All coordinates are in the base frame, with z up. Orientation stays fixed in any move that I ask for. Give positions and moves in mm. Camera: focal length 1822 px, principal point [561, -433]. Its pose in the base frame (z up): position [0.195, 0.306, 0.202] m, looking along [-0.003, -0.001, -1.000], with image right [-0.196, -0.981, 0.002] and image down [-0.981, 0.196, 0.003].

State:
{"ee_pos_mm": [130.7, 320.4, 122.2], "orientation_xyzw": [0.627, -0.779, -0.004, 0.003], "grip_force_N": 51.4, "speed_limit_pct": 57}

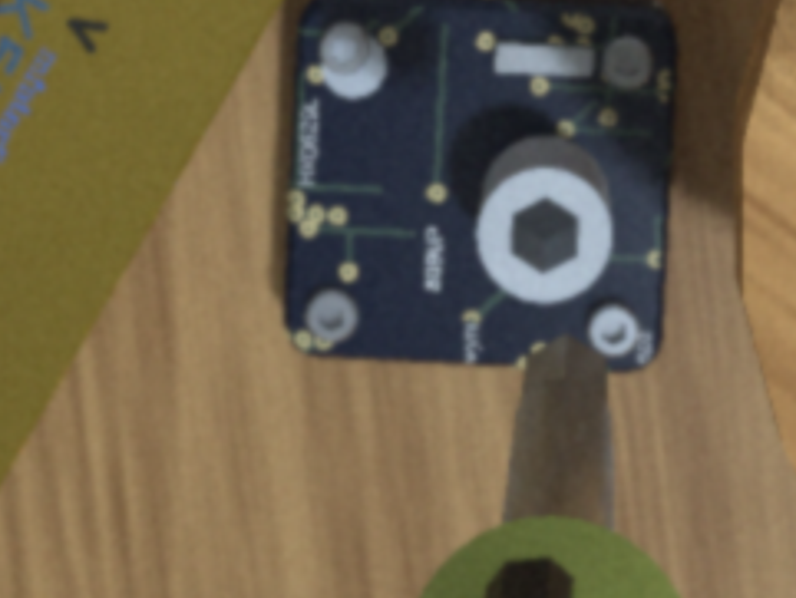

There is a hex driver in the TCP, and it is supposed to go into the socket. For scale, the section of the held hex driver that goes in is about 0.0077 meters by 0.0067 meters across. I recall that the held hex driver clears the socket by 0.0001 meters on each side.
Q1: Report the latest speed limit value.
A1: 57%
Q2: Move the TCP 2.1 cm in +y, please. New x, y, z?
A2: [130.7, 341.4, 122.2]
